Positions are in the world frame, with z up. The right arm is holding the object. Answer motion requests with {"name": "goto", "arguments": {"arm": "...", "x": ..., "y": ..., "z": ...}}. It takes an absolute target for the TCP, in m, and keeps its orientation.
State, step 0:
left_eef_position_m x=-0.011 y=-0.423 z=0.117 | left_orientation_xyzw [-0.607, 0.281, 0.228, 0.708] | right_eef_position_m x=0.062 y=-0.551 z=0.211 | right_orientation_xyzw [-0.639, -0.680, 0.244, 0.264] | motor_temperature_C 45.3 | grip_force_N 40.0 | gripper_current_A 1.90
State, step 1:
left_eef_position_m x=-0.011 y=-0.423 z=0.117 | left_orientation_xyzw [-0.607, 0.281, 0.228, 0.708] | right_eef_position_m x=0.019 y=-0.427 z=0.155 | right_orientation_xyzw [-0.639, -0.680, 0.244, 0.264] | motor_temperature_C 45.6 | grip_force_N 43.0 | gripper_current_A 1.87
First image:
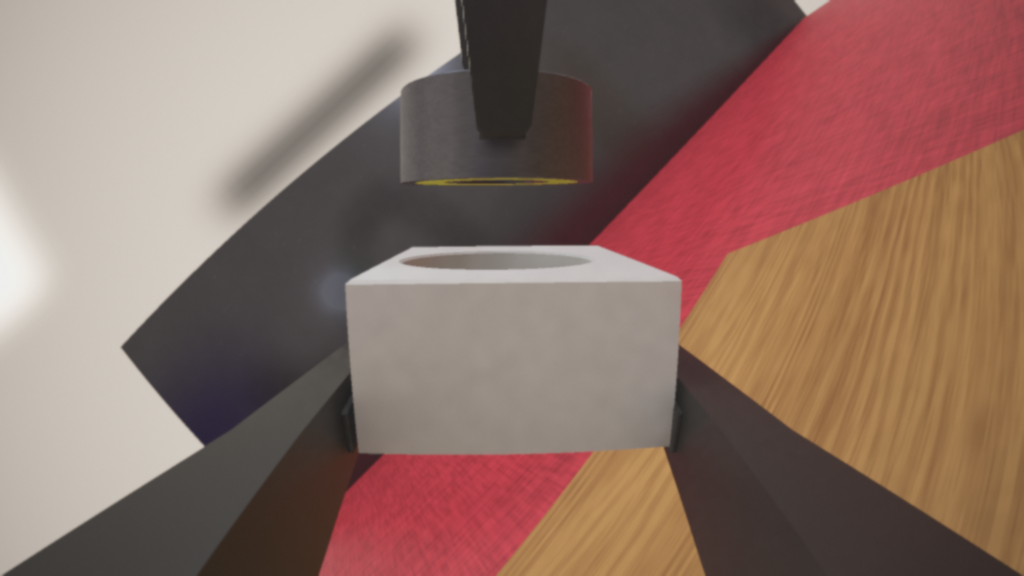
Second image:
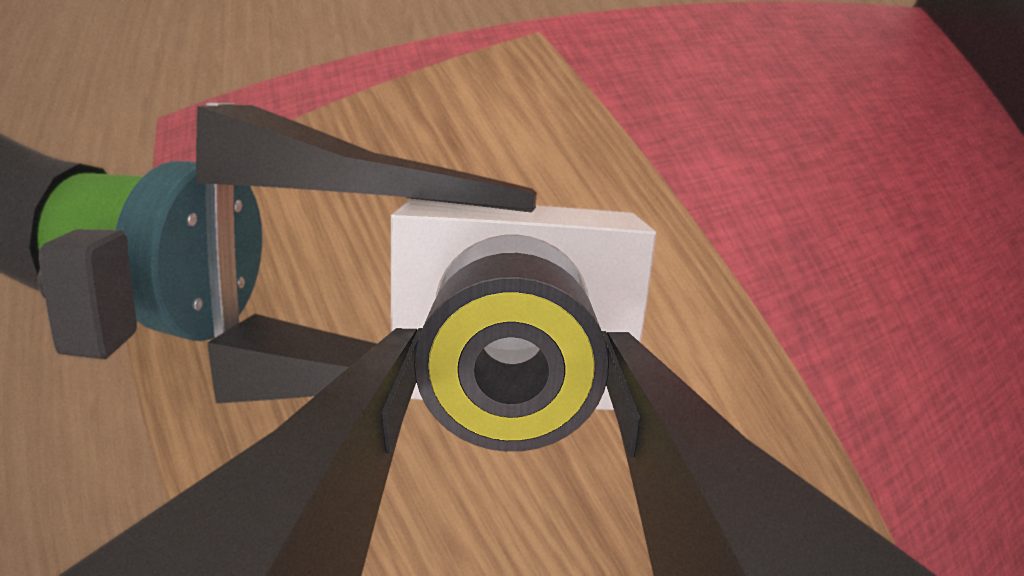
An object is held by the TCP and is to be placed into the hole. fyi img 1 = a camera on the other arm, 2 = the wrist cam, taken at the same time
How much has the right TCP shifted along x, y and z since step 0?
x=-0.043 y=0.124 z=-0.056
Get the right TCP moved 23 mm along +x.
{"name": "goto", "arguments": {"arm": "right", "x": 0.042, "y": -0.427, "z": 0.155}}
